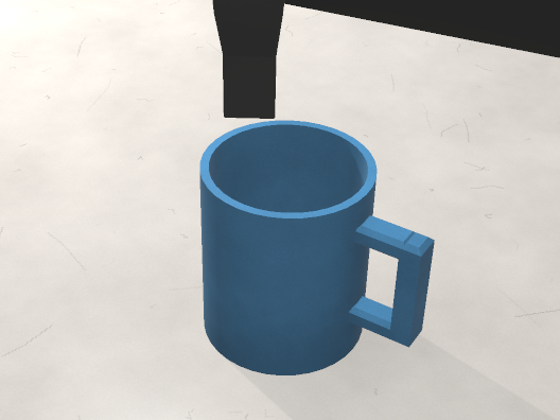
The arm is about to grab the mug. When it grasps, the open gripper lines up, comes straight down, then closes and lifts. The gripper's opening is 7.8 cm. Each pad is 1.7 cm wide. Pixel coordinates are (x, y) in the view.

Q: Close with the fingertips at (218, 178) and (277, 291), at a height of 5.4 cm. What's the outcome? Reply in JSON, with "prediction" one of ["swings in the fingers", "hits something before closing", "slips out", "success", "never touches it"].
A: {"prediction": "success"}
